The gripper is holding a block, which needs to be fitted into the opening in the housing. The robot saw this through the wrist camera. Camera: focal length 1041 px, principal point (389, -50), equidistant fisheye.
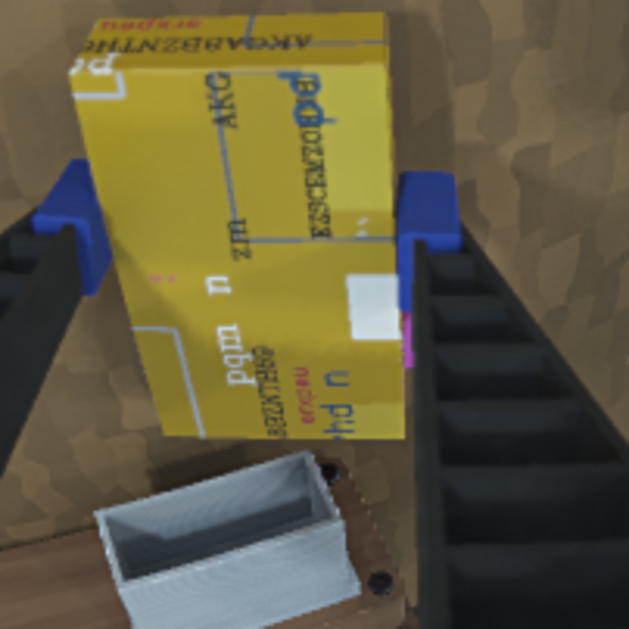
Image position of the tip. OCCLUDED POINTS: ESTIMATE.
(286, 408)
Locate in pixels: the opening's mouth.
(216, 518)
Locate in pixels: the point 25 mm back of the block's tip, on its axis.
(271, 320)
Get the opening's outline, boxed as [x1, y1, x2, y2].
[103, 455, 333, 582]
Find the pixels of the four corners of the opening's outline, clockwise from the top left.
(103, 515), (304, 455), (333, 517), (123, 582)
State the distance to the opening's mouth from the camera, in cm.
23.7 cm
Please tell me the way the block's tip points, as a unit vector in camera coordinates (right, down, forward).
[0.04, 0.90, 0.43]
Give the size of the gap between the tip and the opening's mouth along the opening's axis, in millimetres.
36.6
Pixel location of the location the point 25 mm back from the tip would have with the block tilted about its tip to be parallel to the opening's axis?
(276, 332)
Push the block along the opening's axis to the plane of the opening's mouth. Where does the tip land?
(299, 495)
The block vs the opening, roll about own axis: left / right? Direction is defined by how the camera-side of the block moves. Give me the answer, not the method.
Left
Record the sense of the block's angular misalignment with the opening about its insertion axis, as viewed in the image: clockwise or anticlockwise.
clockwise
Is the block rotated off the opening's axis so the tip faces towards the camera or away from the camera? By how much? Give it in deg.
7° towards
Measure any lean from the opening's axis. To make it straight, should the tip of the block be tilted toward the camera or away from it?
The tip should be tilted 7° away from the camera.
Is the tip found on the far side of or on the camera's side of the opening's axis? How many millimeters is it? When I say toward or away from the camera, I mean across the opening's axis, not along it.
2.0 mm to the far side
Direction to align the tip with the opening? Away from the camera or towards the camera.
Towards
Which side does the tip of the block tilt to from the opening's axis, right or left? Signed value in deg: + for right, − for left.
1
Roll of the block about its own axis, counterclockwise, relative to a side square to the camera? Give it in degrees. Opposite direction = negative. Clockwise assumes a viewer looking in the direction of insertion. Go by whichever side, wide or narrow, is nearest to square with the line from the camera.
-12
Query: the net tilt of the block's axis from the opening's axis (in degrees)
7
